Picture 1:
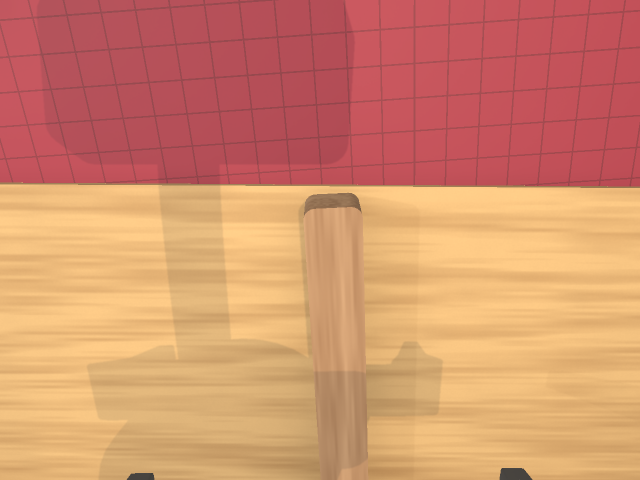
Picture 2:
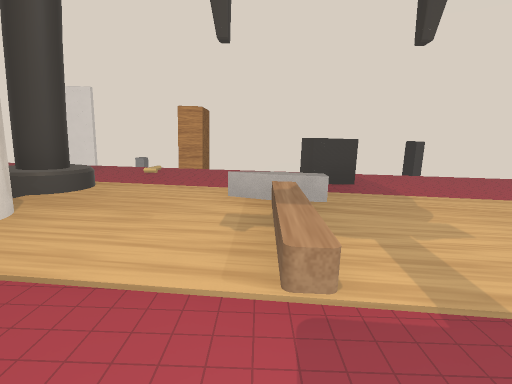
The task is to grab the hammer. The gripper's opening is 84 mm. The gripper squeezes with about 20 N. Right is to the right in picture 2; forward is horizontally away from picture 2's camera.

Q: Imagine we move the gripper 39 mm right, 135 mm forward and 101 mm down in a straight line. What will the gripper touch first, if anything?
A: The hammer
